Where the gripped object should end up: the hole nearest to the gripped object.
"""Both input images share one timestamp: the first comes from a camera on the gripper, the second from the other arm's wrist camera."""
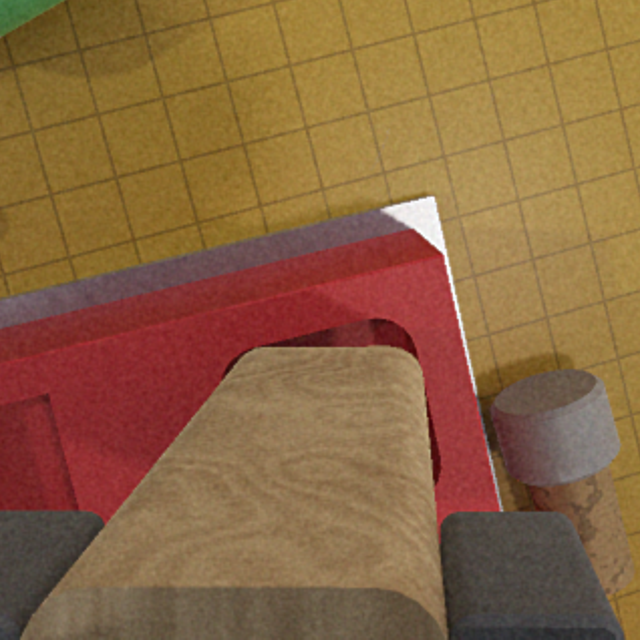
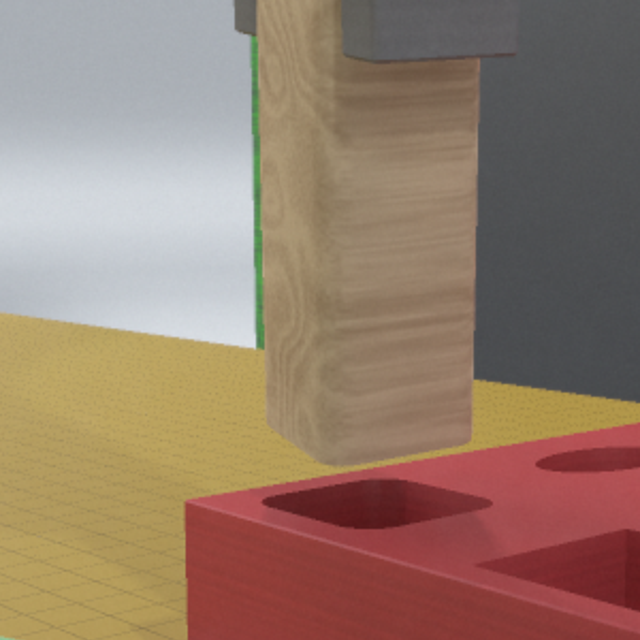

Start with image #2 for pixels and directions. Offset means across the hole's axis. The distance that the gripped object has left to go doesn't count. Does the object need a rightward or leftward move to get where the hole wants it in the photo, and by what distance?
Rightward, 1.3 mm
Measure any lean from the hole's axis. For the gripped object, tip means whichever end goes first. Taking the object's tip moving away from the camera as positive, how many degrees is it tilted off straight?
10°
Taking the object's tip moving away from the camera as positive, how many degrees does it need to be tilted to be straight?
-10°
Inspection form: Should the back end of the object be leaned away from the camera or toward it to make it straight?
The back end should be leaned 10° away from the camera.
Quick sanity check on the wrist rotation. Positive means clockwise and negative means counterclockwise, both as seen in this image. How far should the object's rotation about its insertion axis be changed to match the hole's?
-13°
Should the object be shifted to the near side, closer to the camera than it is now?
No
